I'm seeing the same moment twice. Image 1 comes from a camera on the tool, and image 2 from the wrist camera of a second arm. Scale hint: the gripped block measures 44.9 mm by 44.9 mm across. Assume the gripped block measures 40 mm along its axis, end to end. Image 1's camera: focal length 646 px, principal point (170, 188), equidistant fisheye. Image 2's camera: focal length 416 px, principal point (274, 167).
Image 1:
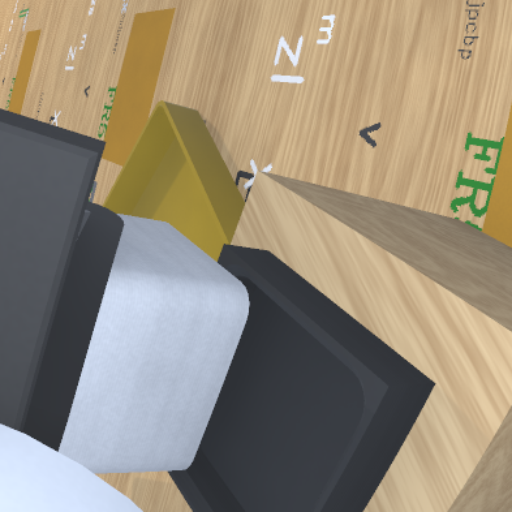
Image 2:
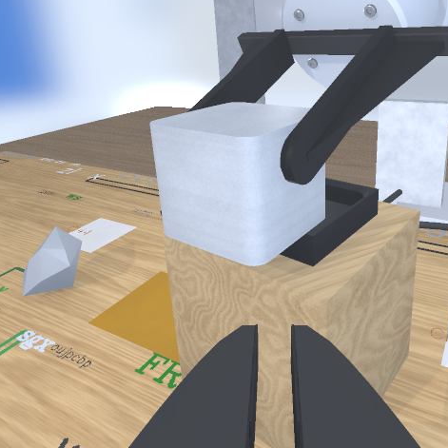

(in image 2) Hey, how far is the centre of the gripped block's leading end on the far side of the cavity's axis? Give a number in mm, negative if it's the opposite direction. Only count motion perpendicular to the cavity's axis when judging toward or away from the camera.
-25.1
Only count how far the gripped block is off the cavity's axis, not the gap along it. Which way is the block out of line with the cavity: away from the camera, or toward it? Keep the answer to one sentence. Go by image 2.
It is out of line toward the camera.
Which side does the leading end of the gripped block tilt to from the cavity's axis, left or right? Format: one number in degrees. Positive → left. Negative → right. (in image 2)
0
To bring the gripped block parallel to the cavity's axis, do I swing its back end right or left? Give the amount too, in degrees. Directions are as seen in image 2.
0°
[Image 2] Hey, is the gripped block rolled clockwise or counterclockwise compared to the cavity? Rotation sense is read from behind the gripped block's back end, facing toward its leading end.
Counterclockwise
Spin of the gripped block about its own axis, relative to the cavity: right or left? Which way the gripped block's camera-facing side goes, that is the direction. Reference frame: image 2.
Right
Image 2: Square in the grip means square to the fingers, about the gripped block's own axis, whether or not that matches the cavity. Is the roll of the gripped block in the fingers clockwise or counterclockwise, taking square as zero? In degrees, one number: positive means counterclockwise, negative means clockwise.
3
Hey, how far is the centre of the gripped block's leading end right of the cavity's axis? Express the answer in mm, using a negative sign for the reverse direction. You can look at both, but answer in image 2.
-19.3
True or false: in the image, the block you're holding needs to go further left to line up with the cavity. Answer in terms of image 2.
False
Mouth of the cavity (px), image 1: (241, 422)
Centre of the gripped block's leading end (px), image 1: (171, 340)
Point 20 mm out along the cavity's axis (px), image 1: (149, 424)
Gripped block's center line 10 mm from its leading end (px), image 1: (132, 338)
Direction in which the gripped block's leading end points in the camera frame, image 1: [0.86, 0.17, 0.48]
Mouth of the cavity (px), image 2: (294, 195)
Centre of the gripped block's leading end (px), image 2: (246, 223)
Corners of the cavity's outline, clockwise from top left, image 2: (218, 201), (284, 171), (368, 189), (310, 230)
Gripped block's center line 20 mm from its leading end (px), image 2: (243, 171)
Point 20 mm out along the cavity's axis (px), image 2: (293, 150)
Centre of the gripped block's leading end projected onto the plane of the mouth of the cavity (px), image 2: (246, 224)
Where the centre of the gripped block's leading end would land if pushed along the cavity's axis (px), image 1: (172, 340)
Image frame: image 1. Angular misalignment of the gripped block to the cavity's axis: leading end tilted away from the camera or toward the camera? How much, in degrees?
0°
